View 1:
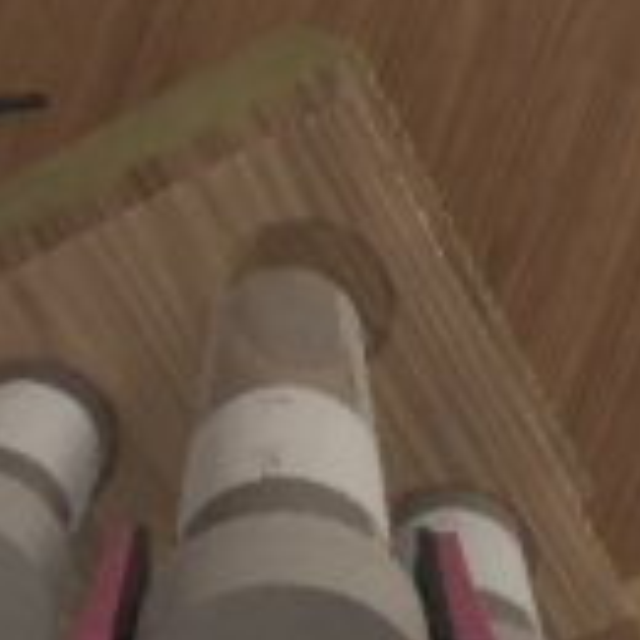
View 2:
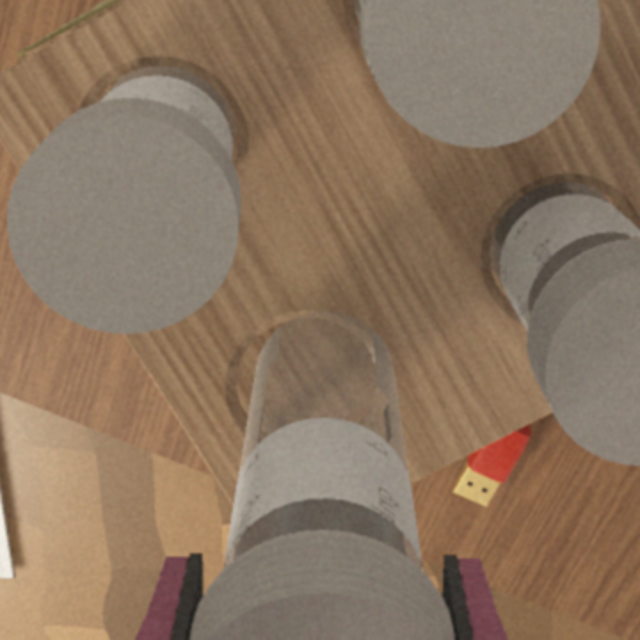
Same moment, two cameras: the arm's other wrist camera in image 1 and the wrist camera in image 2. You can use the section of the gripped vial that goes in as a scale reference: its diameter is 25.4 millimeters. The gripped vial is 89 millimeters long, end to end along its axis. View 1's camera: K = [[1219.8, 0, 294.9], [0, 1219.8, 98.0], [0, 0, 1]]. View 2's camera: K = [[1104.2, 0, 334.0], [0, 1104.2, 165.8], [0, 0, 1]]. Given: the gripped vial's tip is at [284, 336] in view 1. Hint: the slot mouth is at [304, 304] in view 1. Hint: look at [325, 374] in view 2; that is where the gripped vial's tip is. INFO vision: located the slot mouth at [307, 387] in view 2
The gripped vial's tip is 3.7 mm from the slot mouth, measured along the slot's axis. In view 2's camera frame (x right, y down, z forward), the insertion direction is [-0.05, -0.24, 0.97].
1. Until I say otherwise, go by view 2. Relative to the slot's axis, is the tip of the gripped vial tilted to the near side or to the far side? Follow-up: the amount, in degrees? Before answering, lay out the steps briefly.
Tip at [325, 374]
50 mm back along its center line: [323, 520]
If it were straight, that would be at [340, 527]
The difference has a component of 8.0 px to the near side
At about 6.35 px/mm, that's 8.0 / 6.35 = 1.3 mm
Its back end leans asin(1.3 / 50) = 1° that way, so its tip points to the far side
Answer: 1 deg to the far side

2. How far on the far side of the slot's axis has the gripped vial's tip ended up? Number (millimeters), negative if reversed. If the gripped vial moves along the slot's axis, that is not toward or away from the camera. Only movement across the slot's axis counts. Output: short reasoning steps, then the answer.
View 2: tip at [325, 374], slot at [307, 387]
View 1: tip at [284, 336], slot at [304, 304]
Let g be the gap along the axis, d the offset away from view 2's camera, and s the offset to the right in view 2
s ≈ 3.4 mm
In view 2 it looks -2.0 mm out along the axis: 0.43 g + 0.9 d - 0.02 s = -2.0
In view 1 it looks 5.5 mm out along the axis: 0.36 g - 0.92 d + 0.14 s = 5.5
Solving: g = 3.8 mm, d = -4.0 mm
Answer: -4.0
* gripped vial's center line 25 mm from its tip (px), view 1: [284, 407]
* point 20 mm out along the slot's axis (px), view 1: [300, 353]
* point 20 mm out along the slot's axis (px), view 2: [310, 438]
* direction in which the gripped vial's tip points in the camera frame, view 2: [0.00, -0.22, 0.97]
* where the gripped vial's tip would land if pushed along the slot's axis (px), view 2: [324, 366]
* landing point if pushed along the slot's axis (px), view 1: [285, 328]

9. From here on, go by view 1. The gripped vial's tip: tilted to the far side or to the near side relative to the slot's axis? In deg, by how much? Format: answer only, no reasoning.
1 deg to the near side
